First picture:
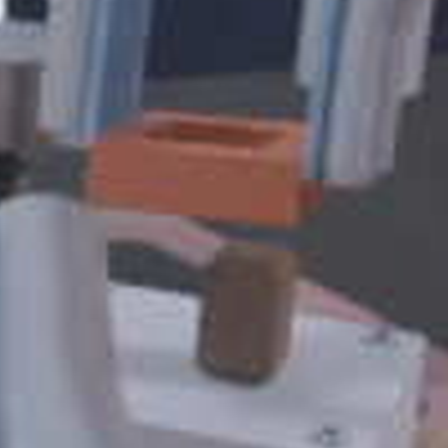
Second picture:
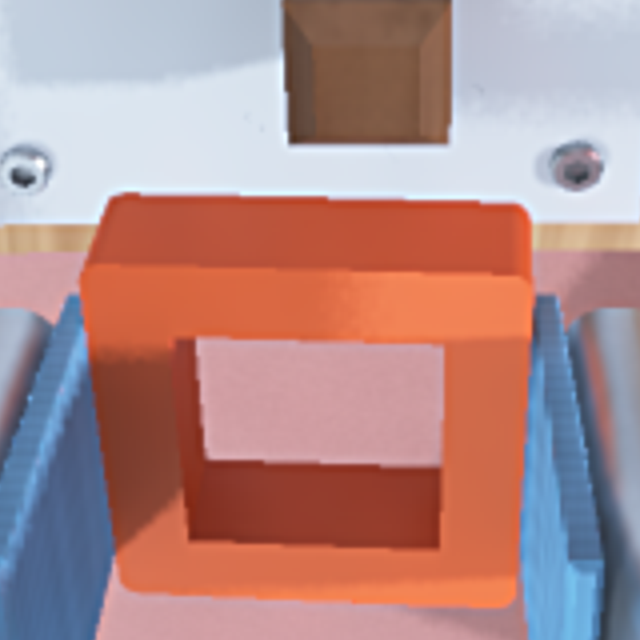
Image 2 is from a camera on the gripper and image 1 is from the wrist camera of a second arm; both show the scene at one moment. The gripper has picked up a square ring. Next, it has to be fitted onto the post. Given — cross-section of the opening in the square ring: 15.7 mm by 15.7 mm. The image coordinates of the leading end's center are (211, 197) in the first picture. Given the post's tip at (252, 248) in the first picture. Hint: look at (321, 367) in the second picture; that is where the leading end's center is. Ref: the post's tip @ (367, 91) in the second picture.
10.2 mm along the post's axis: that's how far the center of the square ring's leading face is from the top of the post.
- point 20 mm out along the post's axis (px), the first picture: (266, 103)
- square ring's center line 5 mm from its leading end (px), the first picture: (213, 158)
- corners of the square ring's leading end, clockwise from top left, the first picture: (84, 206), (143, 170), (330, 188), (289, 227)
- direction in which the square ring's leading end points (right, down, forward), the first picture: [-0.03, 0.98, 0.22]
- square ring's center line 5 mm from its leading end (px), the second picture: (314, 416)
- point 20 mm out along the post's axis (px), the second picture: (361, 283)
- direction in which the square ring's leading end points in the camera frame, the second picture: [0.05, -0.58, 0.82]
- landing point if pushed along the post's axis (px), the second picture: (326, 270)
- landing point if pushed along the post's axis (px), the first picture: (204, 273)
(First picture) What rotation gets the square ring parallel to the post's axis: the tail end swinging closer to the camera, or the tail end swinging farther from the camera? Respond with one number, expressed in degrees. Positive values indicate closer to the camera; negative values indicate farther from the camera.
4
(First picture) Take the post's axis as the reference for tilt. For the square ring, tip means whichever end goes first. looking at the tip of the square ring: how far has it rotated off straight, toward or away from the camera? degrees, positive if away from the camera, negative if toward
-4°
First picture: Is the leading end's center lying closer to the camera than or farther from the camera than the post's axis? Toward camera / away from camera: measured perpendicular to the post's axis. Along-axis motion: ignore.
closer
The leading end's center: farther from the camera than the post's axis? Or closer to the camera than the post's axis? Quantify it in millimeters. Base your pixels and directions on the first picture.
closer, 13 mm
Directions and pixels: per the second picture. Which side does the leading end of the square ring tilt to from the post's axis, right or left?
right
